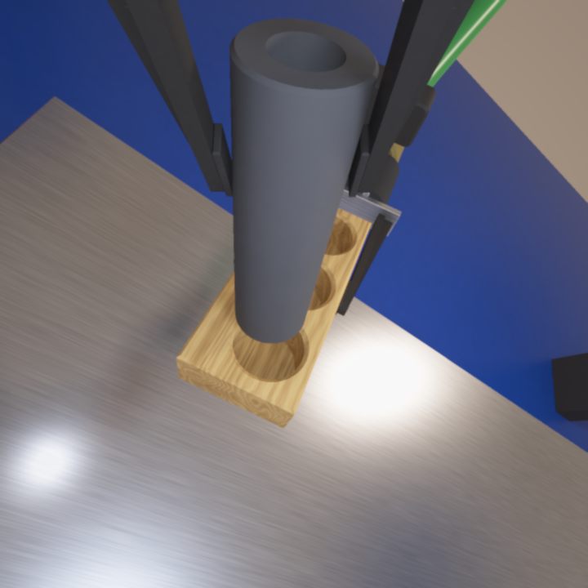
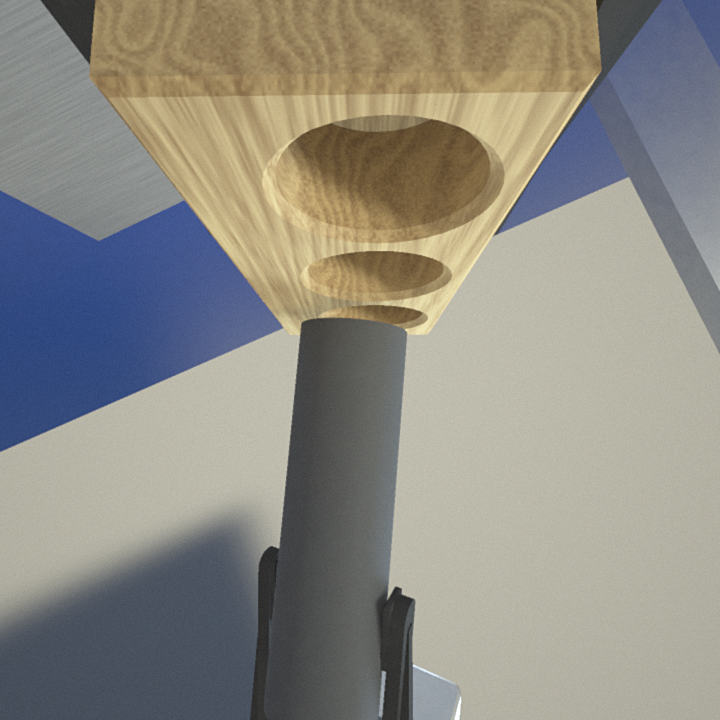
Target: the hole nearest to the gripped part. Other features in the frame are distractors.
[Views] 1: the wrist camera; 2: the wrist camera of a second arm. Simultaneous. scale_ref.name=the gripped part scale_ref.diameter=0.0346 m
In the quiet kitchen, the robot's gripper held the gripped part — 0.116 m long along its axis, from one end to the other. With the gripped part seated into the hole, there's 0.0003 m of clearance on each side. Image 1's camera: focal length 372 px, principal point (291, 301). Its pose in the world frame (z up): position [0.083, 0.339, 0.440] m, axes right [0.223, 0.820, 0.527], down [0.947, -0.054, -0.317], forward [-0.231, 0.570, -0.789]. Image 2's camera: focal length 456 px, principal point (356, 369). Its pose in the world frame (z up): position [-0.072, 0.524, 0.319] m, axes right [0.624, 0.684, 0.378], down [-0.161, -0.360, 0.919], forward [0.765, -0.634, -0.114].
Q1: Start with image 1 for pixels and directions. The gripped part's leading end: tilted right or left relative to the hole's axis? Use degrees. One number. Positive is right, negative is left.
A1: 5
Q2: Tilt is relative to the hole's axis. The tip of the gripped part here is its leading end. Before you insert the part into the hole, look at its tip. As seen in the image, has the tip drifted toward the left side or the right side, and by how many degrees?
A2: The right side, 5 degrees
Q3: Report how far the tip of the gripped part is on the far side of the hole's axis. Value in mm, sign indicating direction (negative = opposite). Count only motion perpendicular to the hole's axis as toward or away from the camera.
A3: 13
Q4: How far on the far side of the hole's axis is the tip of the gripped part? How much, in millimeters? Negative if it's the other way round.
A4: 13
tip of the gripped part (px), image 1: (270, 311)
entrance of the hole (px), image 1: (269, 343)
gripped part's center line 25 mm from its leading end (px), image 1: (274, 281)
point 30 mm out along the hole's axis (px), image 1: (281, 311)
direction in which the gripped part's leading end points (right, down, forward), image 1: [-0.12, 0.54, 0.84]
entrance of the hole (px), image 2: (372, 320)
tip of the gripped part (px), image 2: (354, 329)
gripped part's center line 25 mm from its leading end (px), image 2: (347, 406)
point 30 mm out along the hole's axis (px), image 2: (373, 404)
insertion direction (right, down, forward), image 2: [0.00, -0.99, 0.14]
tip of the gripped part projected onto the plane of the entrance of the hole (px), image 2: (354, 311)
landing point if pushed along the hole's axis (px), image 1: (268, 317)
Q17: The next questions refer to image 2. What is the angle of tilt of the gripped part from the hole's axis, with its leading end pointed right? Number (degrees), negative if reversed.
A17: 5
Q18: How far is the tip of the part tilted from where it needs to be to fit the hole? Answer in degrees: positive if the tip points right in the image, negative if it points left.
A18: +5°
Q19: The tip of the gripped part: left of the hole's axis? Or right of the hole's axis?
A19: left
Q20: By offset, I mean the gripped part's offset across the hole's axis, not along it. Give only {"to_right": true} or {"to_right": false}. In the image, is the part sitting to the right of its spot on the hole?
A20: {"to_right": false}
